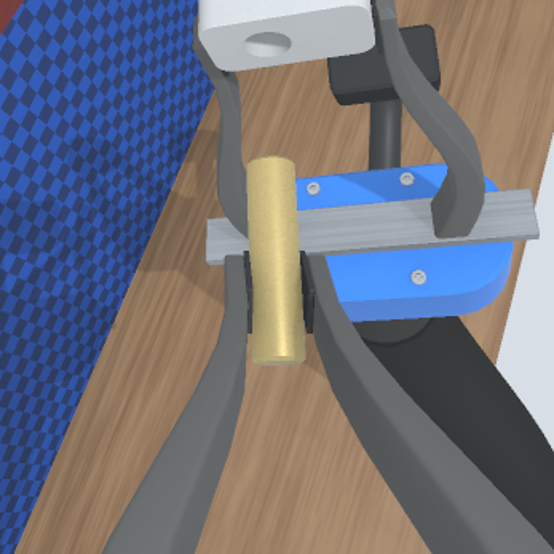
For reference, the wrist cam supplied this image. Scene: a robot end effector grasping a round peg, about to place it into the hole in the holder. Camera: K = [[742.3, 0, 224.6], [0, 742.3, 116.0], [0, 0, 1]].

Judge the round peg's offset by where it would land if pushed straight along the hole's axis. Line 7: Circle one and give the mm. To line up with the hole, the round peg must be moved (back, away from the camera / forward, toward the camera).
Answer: Forward, toward the camera, 7 mm
